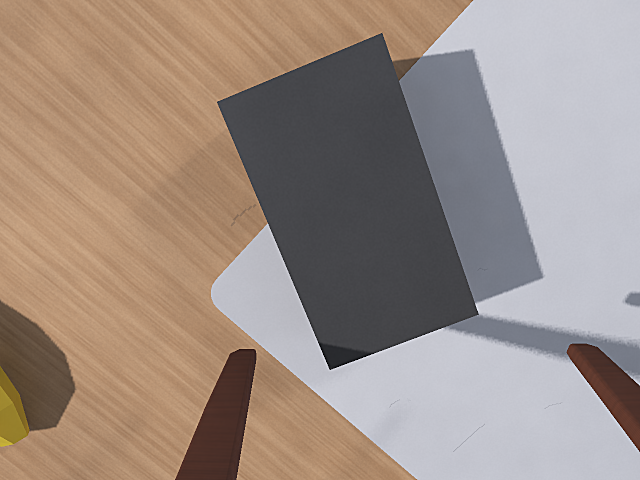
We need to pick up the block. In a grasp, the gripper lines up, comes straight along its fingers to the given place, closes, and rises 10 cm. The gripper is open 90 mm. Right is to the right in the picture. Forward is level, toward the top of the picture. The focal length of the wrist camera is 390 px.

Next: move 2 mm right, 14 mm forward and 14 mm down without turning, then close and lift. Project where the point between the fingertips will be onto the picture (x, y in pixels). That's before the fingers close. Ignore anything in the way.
[410, 288]

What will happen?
It's held firmly, and lifts cleanly.
